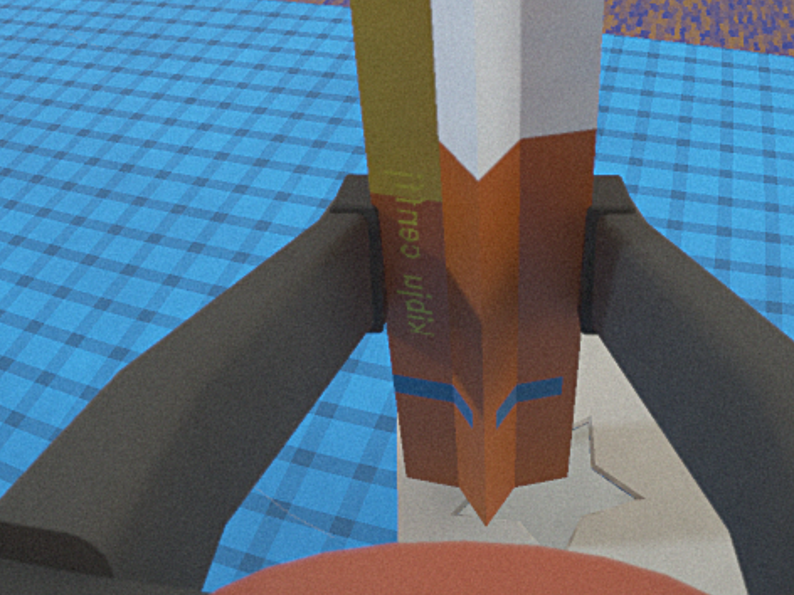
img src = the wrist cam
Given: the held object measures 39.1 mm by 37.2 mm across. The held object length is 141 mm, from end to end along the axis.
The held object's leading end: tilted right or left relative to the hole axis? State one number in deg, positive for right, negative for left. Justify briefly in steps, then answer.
Leading end at (487, 457)
50 mm back along its center line: (484, 318)
If it were straight, that would be at (488, 318)
The difference has a component of 3.5 px left
At about 4.82 px/mm, that's 3.5 / 4.82 = 0.7 mm
Its top leans asin(0.7 / 50) = 1° that way, so its leading end points right
=> +1

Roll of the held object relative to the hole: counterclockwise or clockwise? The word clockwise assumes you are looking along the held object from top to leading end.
Clockwise

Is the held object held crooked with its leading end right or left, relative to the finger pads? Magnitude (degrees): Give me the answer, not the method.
1° right

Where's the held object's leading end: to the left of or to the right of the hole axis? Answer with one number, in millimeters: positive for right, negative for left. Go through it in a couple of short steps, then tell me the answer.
Leading end at (487, 457), hole at (545, 482)
Gap along the axis ≈ 10.9 mm
Pushed straight in, it lands at (486, 481)
Its miss has a component of 58.6 px left
Scale that way ≈ 3.91 px/mm
Offset = 58.6 / 3.91 = 15.0 mm
=> -15.0

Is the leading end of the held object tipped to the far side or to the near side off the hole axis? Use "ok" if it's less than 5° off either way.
ok

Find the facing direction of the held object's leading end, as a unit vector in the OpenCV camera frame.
[0.03, 0.84, 0.54]

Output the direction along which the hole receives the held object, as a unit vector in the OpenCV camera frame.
[0.02, 0.84, 0.54]

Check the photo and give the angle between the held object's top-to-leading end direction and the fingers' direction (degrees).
73

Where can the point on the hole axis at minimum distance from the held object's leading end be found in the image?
(547, 458)
